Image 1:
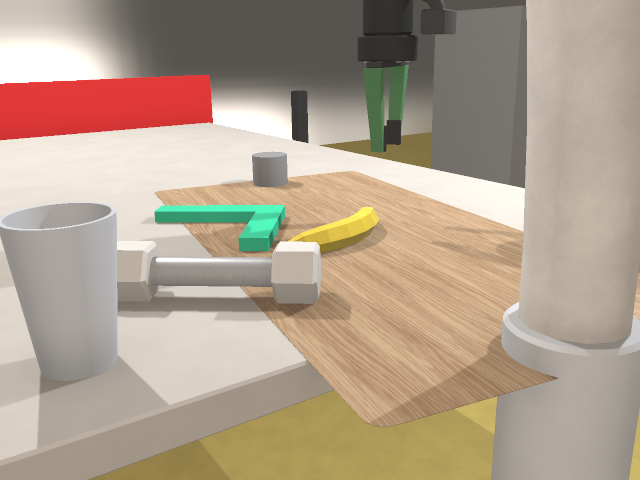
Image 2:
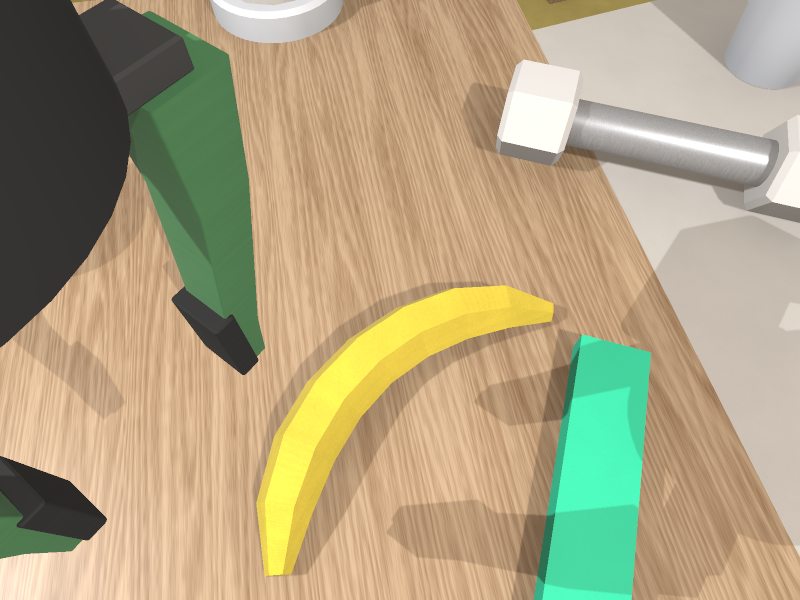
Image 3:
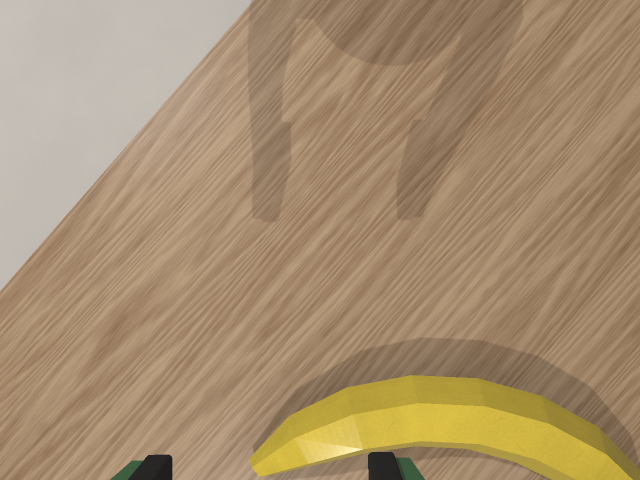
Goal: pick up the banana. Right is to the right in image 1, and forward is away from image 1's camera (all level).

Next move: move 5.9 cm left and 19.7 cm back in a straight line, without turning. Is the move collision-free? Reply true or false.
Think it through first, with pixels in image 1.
Path of the gripper's tip: (386, 147) to (337, 186)
Height above the table: 8.8 cm to 8.8 cm
Nothing is in the way.
Answer: true
